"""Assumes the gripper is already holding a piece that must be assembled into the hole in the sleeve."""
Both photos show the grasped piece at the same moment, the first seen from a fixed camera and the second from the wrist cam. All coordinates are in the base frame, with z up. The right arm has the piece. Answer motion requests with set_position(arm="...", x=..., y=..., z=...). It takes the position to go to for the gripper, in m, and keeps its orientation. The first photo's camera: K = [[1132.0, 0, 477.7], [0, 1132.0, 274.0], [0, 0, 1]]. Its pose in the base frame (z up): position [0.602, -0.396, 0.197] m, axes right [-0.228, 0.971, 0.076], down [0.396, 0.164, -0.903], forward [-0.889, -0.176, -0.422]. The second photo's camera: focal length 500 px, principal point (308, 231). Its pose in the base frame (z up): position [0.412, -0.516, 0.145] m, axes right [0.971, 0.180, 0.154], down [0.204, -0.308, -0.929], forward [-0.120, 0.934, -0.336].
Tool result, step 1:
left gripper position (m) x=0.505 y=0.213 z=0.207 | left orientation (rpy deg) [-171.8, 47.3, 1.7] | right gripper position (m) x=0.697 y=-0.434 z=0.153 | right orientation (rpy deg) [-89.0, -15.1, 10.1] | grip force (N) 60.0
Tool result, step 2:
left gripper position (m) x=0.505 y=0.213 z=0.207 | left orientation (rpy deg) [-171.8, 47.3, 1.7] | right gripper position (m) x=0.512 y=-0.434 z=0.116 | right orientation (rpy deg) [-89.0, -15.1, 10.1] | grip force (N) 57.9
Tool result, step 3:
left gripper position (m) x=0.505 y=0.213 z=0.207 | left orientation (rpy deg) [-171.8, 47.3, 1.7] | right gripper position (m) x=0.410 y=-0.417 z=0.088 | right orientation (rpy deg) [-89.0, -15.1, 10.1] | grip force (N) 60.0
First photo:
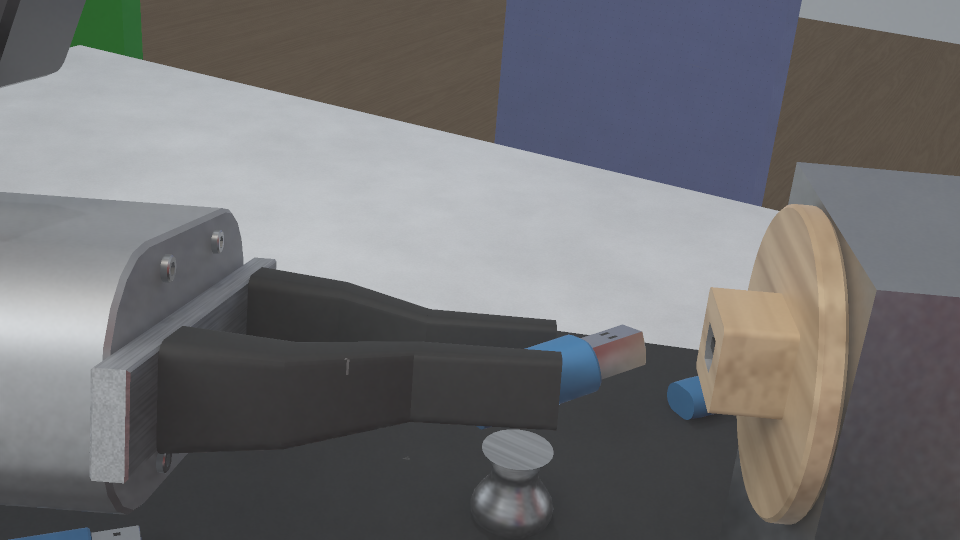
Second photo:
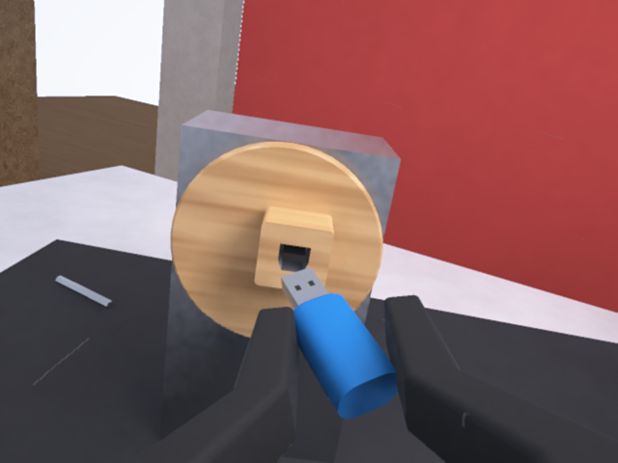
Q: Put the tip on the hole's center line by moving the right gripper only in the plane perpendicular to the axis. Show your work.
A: Now at x=0.410 y=-0.417 z=0.088
Move by x=-0.001 y=0.000 z=0.000
x: 0.410 - 0.001 = 0.409
y: -0.417 + 0.000 = -0.417
z: 0.088 + 0.000 = 0.088
So: set_position(arm="right", x=0.409, y=-0.417, z=0.088)
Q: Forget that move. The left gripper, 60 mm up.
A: set_position(arm="left", x=0.505, y=0.213, z=0.267)
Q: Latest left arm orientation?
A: [-171.8, 47.3, 1.7]
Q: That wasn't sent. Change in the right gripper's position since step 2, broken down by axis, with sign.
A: x=-0.102 y=0.017 z=-0.028
